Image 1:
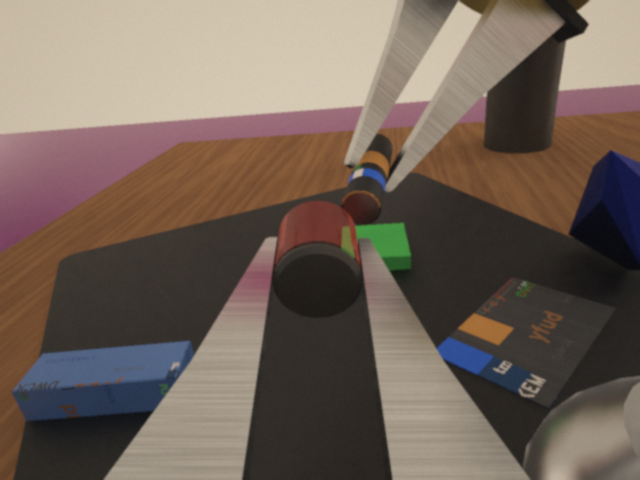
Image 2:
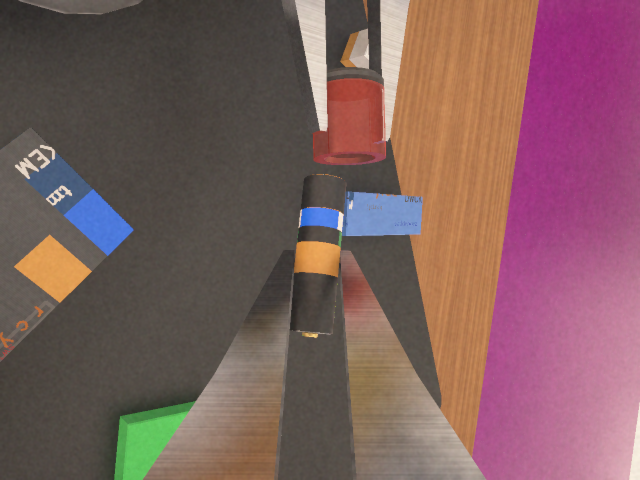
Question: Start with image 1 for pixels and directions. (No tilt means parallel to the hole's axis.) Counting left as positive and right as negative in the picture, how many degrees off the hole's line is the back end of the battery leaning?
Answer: -12.5°

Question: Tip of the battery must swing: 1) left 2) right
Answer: 2

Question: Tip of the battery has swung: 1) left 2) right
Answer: 1

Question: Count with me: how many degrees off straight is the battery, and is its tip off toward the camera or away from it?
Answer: 3.3 degrees, away from the camera.

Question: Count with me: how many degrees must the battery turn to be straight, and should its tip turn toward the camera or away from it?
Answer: 3.3 degrees, toward the camera.

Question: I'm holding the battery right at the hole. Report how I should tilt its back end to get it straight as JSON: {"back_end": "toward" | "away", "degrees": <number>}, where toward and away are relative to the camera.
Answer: {"back_end": "away", "degrees": 3.3}

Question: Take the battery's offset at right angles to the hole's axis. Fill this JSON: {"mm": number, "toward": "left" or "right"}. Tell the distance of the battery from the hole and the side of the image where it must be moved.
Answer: {"mm": 15.7, "toward": "left"}

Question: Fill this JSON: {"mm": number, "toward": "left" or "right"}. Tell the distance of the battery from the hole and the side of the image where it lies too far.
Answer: {"mm": 15.7, "toward": "right"}

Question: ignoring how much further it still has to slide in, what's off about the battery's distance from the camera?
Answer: it's too close

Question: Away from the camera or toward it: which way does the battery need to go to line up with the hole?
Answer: away

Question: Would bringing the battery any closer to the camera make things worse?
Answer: Yes
